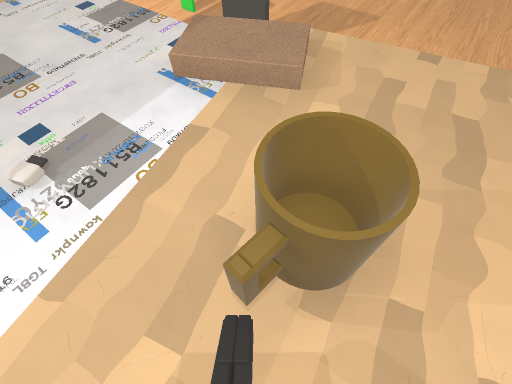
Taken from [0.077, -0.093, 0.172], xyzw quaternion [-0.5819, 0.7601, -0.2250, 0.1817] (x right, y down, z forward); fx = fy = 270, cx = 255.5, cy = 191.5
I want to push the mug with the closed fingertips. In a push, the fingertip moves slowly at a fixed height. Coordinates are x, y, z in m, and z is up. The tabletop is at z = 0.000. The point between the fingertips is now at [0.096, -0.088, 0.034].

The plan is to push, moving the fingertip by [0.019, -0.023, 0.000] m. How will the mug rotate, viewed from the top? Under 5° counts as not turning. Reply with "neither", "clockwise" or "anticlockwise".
neither

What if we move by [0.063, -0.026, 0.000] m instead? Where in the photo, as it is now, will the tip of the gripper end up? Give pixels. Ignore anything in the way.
[257, 202]

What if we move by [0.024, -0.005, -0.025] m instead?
[240, 287]
